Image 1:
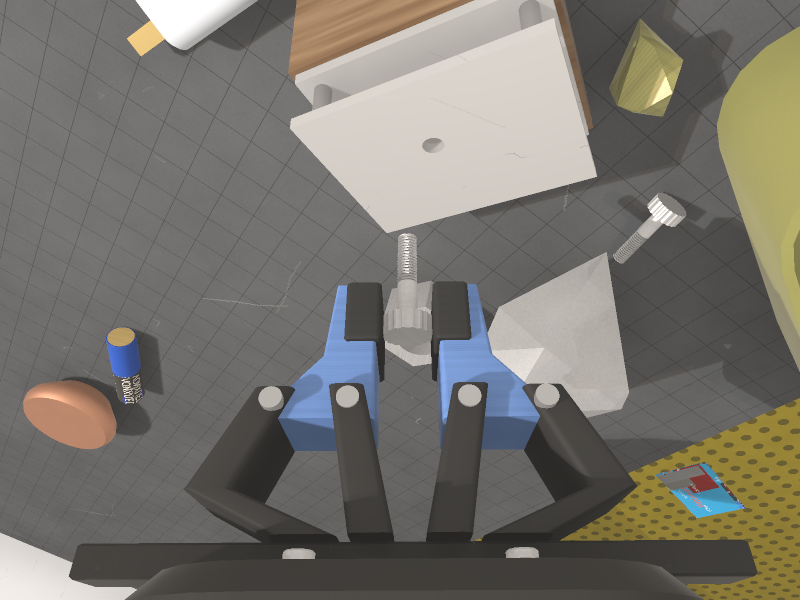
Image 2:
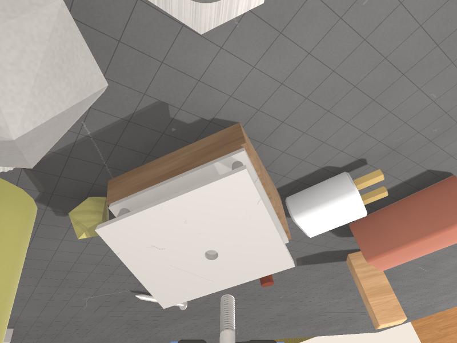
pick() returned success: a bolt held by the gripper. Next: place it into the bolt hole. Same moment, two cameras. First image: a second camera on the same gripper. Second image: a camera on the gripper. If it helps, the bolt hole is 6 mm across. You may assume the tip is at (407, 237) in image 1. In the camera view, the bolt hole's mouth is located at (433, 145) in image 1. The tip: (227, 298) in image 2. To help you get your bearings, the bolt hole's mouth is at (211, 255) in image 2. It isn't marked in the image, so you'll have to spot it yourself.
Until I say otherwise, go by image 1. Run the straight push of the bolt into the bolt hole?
No. Shift the bolt 7 mm to the right and 5 mm toward the viewer. Then guide it straight in.
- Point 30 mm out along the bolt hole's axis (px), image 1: (436, 240)
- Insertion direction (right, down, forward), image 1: [0.00, -0.90, 0.44]
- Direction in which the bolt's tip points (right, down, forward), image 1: [0.00, -0.90, 0.44]
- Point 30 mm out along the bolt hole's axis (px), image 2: (207, 317)
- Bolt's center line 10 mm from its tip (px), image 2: (227, 325)
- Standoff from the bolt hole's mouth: 26 mm
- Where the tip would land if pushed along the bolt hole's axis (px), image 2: (227, 246)
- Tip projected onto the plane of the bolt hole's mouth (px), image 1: (406, 157)
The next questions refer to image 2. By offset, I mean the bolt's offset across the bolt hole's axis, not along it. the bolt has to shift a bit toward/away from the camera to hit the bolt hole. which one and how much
away, 5 mm
